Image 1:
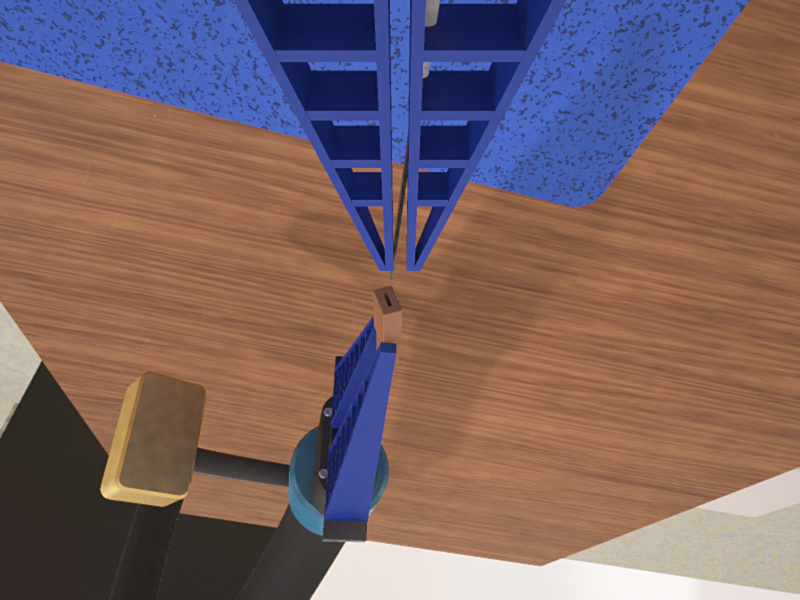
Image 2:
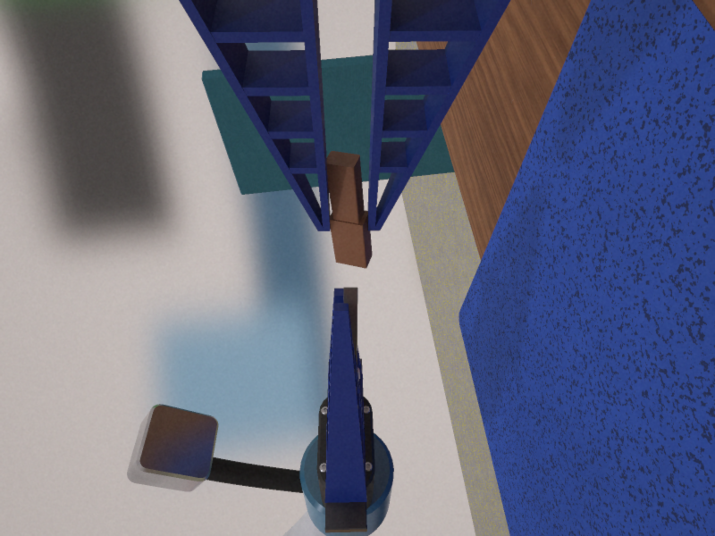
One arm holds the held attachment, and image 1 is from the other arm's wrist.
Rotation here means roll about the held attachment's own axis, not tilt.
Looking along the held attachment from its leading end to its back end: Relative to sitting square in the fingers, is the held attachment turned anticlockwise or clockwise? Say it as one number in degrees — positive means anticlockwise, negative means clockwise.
20

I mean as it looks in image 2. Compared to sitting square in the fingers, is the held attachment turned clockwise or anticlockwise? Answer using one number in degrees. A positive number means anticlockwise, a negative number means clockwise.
-20
